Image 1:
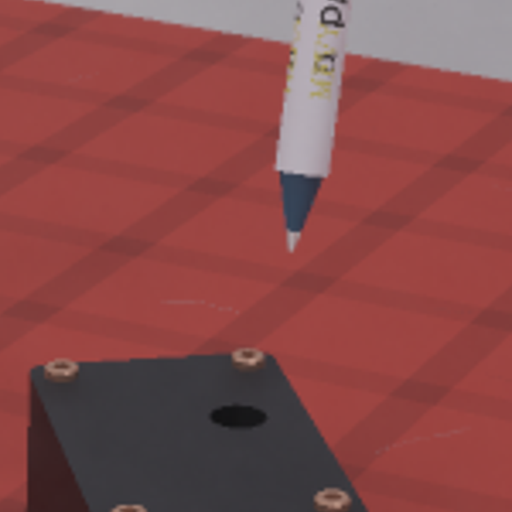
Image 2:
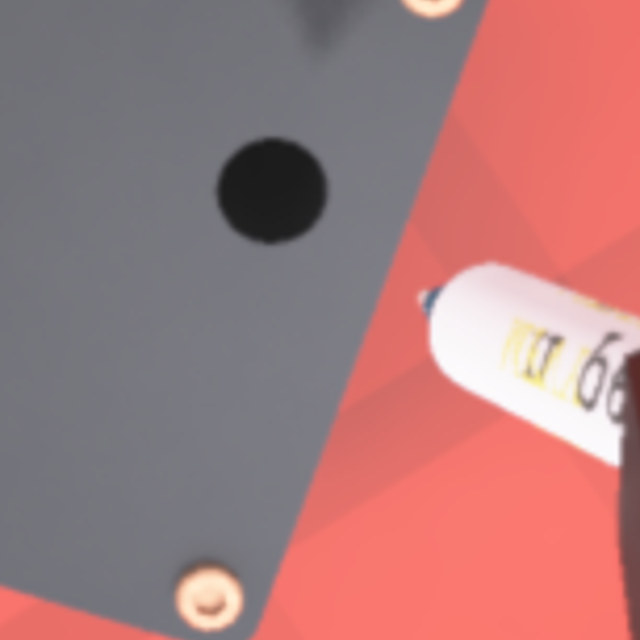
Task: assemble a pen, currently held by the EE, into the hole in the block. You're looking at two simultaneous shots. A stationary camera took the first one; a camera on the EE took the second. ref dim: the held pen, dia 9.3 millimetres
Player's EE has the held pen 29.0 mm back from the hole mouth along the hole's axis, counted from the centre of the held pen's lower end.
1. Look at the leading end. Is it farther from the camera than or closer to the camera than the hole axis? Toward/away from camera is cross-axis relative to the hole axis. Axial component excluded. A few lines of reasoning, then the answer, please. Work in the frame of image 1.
Image 1: leading end at (291, 250), hole at (238, 416)
Image 2: leading end at (424, 297), hole at (272, 191)
Let g be the gap along the axis, d the offset away from image 1's camera, and s the offset to the right in image 1
s ≈ 8.0 mm
In image 1 it looks 28.9 mm out along the axis: 0.92 g + 0.4 d = 28.9
In image 2 it looks 10.8 mm out along the axis: 0.32 g - 0.66 d + 0.68 s = 10.8
Solving: g = 28.9 mm, d = 5.9 mm
Answer: Farther
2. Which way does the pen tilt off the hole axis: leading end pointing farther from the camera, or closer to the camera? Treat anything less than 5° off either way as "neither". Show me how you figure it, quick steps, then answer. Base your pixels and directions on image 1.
If it were straight, the pen would be seen about 69° from end-on
It's seen about 85° from end-on
Its rear end leans 85 - 69 = 16° farther from the camera, so its leading end points closer to the camera
Answer: Closer
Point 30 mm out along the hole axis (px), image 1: (244, 255)
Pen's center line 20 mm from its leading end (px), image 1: (306, 136)
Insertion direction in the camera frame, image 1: [-0.05, 0.96, 0.27]
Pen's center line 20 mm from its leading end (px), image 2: (523, 343)
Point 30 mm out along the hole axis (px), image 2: (300, 309)
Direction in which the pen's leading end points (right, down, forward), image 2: [-0.23, 0.01, 0.97]
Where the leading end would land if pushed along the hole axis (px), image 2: (382, 184)
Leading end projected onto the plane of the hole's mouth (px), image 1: (284, 405)
